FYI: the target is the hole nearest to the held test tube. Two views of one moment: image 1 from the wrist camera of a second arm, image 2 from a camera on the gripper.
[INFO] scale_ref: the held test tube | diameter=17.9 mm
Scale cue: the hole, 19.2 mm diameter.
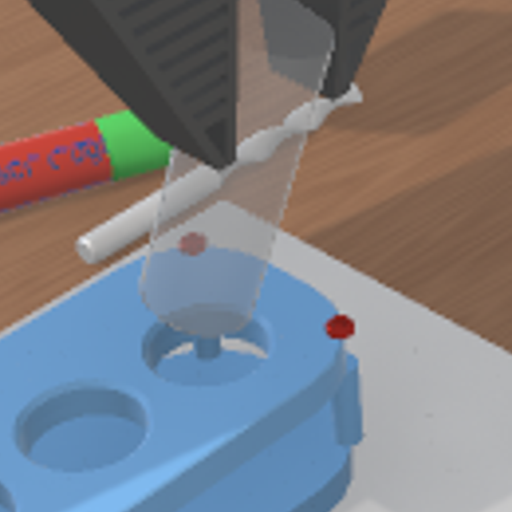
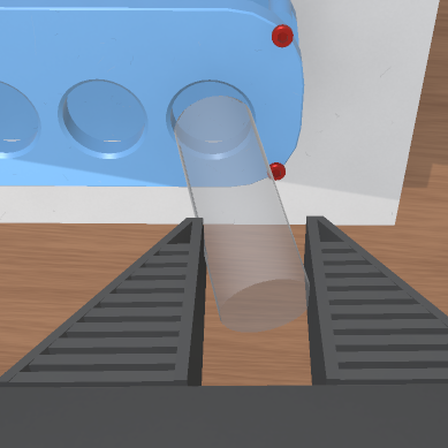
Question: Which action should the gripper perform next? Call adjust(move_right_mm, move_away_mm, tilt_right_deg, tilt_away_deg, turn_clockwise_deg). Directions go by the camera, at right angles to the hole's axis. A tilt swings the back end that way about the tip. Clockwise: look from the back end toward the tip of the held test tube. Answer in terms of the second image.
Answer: adjust(-0.5, 2.9, -15, -12, 0)
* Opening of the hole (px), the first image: (208, 343)
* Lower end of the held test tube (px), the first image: (195, 302)
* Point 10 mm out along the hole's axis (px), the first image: (201, 291)
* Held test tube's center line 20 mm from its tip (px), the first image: (224, 197)
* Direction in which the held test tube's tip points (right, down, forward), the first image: [-0.28, 0.69, 0.66]
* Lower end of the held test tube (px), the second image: (213, 124)
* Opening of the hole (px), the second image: (211, 121)
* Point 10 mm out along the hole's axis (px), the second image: (209, 144)
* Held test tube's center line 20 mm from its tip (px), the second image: (232, 190)
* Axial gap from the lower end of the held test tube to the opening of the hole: 6.1 mm
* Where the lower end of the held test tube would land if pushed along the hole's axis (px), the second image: (214, 110)
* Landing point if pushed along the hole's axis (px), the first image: (199, 333)

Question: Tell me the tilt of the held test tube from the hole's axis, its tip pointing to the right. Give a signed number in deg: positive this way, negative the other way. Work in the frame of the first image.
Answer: -18.7
